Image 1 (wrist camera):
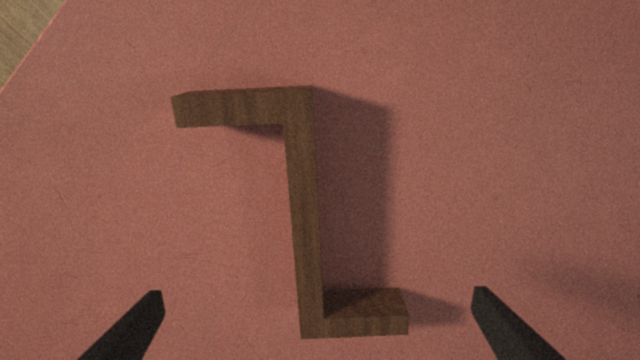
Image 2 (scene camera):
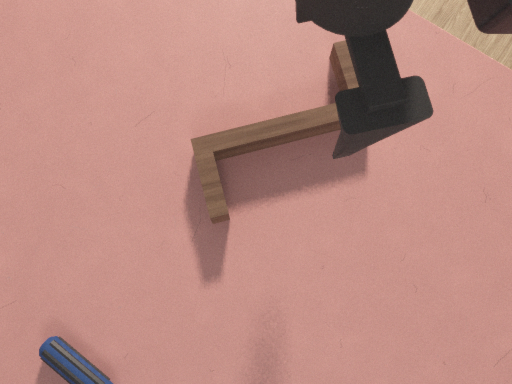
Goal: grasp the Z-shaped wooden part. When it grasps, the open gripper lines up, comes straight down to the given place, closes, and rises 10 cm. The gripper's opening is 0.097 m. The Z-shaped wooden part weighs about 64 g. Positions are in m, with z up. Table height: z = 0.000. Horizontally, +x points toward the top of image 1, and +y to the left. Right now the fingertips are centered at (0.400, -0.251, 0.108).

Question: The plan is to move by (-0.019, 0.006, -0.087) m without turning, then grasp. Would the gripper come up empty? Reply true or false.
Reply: false

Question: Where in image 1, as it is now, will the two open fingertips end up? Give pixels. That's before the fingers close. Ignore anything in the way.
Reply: (221, 226) and (391, 224)
